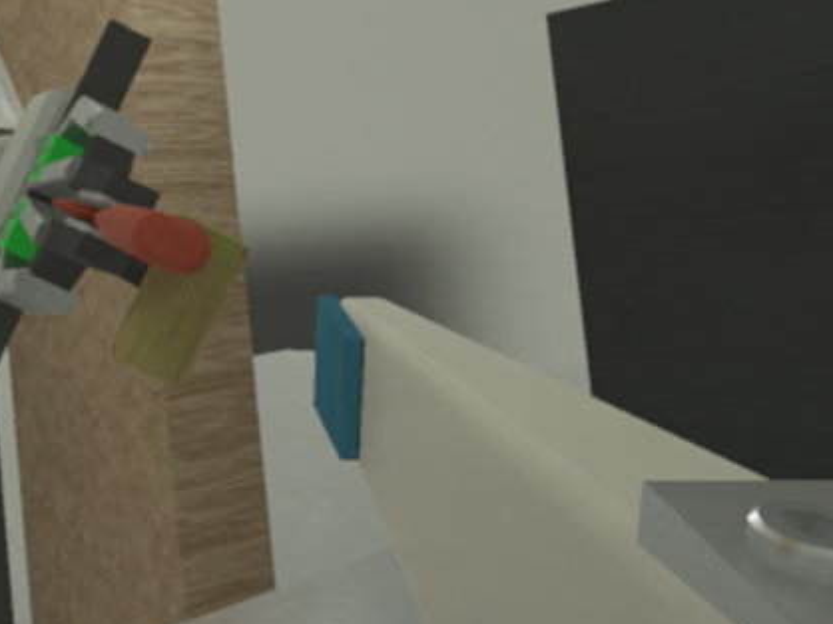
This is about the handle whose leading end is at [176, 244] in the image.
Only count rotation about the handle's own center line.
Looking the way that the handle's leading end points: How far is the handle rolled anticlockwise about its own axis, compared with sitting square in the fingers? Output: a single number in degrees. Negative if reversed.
-6
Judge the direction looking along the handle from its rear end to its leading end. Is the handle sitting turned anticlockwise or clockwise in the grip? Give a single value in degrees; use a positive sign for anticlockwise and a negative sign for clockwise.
-6
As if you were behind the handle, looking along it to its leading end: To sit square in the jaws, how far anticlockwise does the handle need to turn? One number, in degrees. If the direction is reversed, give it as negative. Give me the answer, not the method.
6
